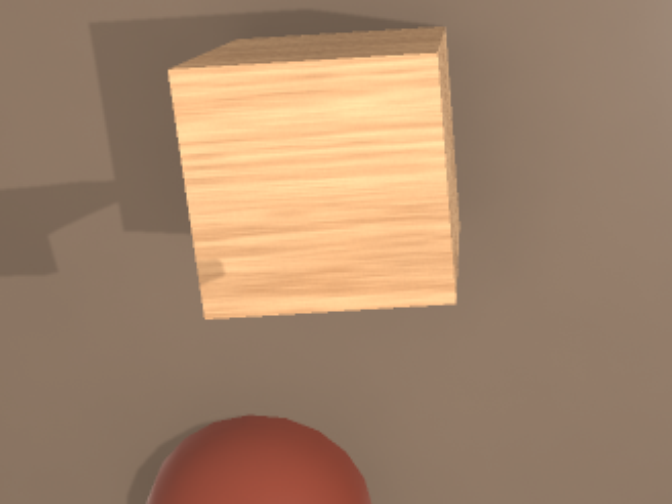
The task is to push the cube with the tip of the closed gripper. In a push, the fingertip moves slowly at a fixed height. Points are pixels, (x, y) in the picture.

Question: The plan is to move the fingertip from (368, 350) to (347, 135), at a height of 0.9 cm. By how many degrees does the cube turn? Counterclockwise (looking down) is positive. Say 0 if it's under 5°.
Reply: 0
